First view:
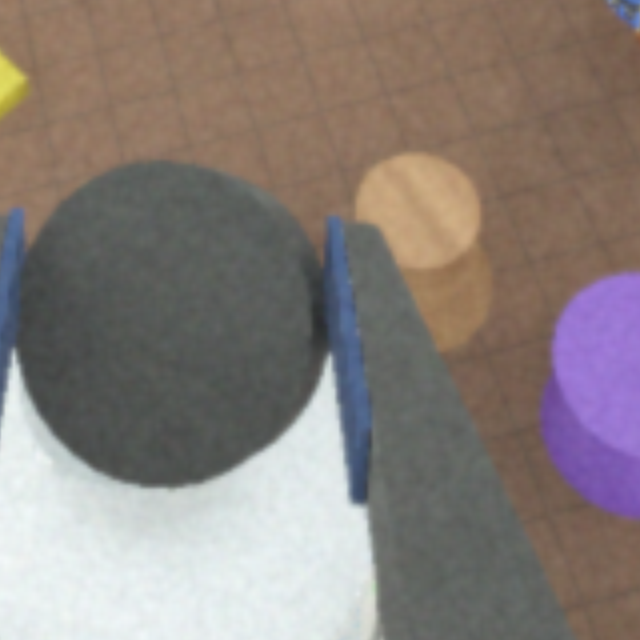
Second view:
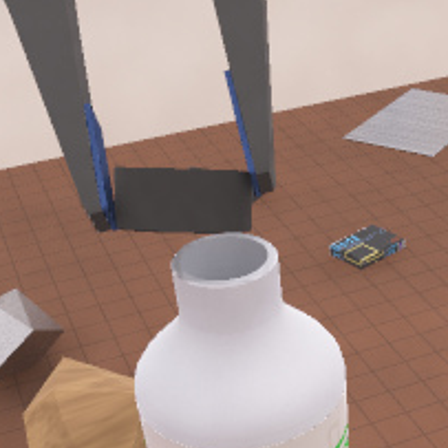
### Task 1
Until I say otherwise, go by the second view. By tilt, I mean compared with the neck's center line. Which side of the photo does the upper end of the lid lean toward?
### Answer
The right.

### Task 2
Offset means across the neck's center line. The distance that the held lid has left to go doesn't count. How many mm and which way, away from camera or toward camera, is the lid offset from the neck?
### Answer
2.2 mm toward the camera.

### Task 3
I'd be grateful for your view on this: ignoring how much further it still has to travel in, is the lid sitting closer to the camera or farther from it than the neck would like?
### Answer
closer

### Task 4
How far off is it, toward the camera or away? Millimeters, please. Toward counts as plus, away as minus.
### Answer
+2.2 mm

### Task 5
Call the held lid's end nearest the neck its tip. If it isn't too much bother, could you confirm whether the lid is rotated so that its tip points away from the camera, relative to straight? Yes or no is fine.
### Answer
No

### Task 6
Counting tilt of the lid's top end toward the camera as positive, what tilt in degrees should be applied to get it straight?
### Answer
24°

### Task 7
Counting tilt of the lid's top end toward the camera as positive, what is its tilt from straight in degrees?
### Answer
-24°

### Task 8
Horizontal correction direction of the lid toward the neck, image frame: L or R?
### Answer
R

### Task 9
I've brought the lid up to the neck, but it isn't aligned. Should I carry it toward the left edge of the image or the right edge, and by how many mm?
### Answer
The right edge, 8.3 mm
